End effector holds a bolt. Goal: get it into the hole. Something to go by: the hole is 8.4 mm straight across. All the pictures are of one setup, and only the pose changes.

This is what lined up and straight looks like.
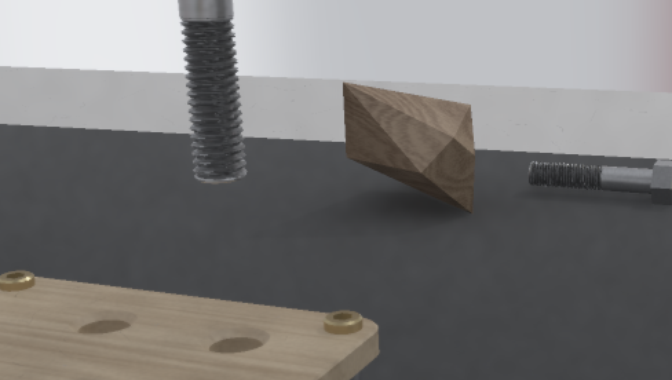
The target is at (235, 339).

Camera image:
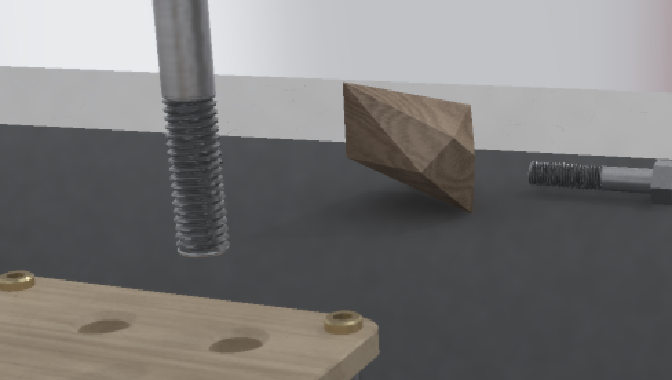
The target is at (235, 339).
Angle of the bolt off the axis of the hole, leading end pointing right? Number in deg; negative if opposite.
0.0

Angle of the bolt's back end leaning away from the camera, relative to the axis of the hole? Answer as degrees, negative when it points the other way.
0.0
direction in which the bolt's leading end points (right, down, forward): [0.01, 0.94, 0.33]

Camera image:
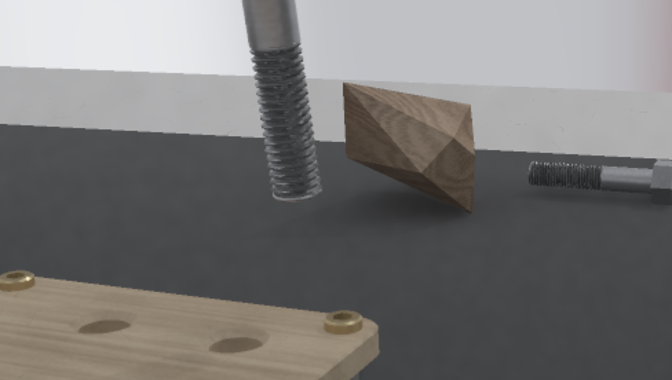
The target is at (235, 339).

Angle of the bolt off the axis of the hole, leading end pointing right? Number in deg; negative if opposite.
4.4

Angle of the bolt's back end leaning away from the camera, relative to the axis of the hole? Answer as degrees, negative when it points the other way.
-3.8
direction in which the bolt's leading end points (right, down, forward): [0.07, 0.91, 0.41]

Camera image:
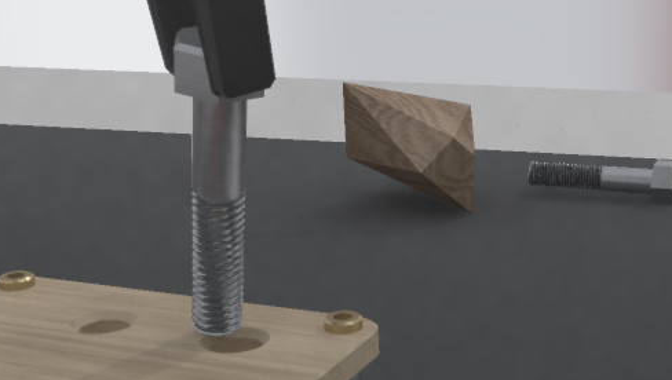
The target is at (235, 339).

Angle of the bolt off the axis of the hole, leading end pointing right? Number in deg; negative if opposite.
-5.1

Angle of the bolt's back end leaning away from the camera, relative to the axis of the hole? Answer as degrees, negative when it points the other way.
-11.3
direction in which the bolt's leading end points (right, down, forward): [-0.12, 0.87, 0.49]

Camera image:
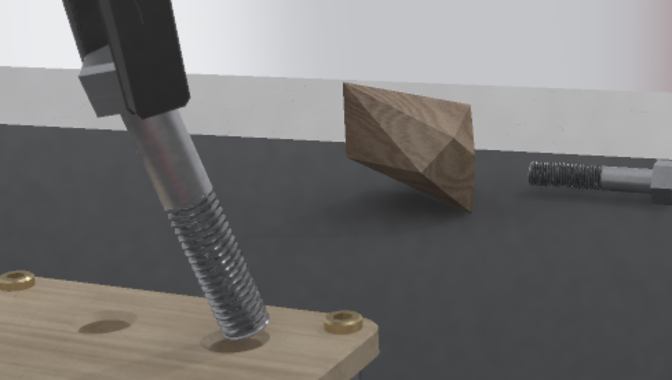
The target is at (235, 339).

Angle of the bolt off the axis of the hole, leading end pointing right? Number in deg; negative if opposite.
17.3

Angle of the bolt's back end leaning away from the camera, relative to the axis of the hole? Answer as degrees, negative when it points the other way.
-6.8
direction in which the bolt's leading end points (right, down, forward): [0.27, 0.83, 0.48]

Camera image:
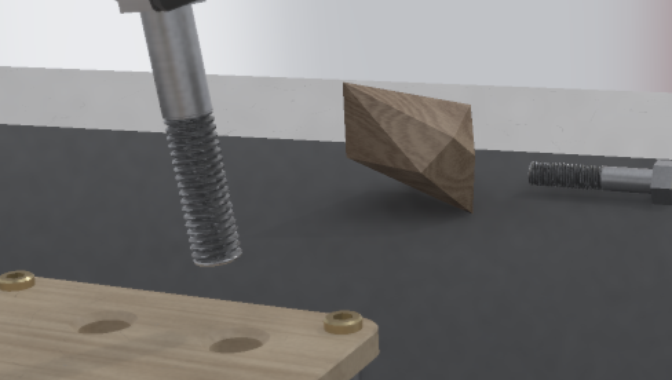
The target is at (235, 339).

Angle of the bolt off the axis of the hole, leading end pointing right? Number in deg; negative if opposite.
6.2
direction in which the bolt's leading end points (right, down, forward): [0.12, 0.93, 0.34]

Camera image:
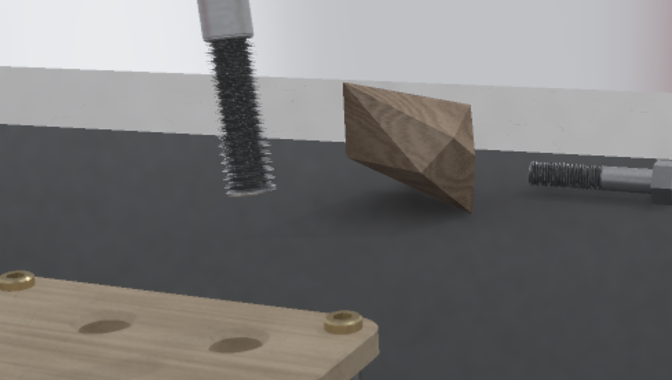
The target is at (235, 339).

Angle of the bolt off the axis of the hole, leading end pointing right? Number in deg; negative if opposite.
3.7

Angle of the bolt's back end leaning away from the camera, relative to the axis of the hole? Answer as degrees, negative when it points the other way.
9.9
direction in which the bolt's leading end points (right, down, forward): [0.11, 0.98, 0.18]

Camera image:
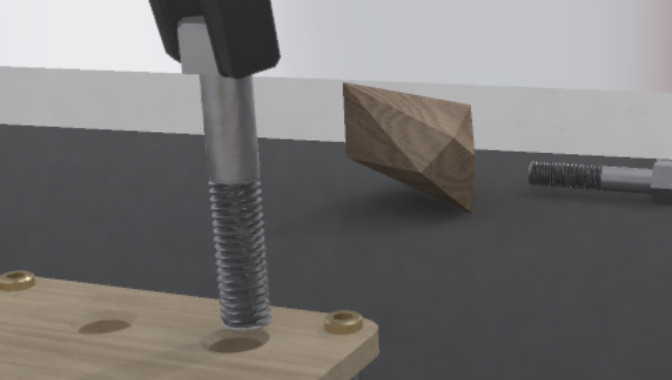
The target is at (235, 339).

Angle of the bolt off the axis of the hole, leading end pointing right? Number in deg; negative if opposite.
0.0

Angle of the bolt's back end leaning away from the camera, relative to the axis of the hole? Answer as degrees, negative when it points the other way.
0.0
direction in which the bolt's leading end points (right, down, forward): [0.01, 0.94, 0.33]
